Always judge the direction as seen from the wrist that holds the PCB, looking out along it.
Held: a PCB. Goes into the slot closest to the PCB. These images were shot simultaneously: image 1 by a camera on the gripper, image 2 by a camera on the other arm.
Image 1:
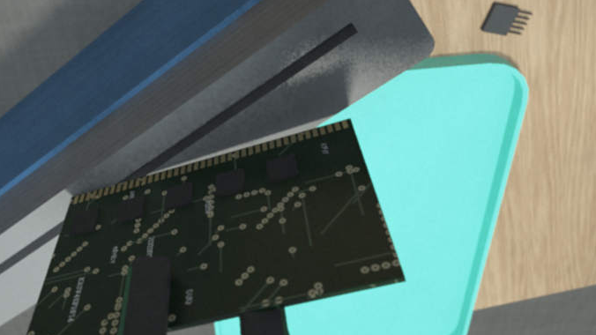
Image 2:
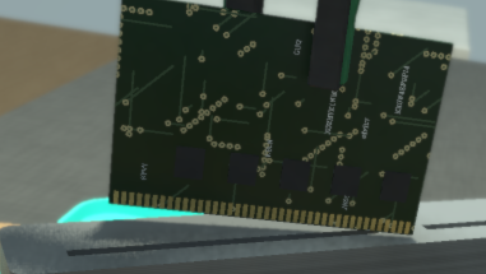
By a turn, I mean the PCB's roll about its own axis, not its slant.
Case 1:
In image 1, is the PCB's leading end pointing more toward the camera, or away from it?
Away
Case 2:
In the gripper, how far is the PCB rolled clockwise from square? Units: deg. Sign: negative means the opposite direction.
-21
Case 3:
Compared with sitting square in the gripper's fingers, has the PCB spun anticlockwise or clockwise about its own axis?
Anticlockwise
